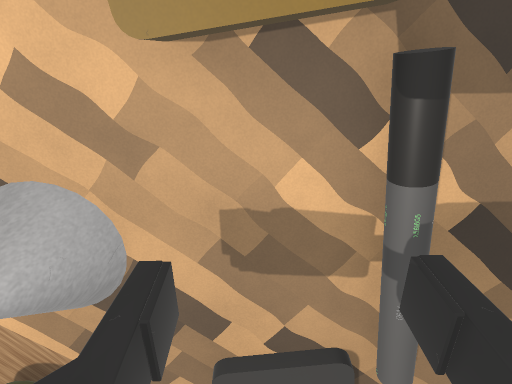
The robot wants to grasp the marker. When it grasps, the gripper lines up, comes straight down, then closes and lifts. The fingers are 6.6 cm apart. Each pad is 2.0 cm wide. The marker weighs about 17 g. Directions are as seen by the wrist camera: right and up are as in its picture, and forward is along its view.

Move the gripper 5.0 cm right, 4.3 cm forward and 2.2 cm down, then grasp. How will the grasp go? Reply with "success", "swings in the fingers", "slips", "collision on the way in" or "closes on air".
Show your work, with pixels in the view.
Open fingertips: (318, 309) and (473, 305)
Their height above the table: 0.6 cm
Way in: clear.
The fingers overlap it by 1.0 cm from their tips.
Width at the pads: 1.7 cm
Once gripped, the pads press on it head-on.
Weight: about 17 g
Center of mass: (405, 250), 3.1 cm horizontally from the middle of where it's gripped
The pads can hold that.
Answer: success

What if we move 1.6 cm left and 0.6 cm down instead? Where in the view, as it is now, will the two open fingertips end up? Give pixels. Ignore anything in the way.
(120, 307) and (348, 302)

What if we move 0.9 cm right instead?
(206, 288) and (435, 283)

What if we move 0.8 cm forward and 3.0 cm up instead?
(182, 183) and (391, 179)

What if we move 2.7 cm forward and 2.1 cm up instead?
(194, 210) and (370, 206)

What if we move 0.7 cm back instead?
(168, 296) and (416, 291)

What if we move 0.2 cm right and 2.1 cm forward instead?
(195, 270) and (381, 266)
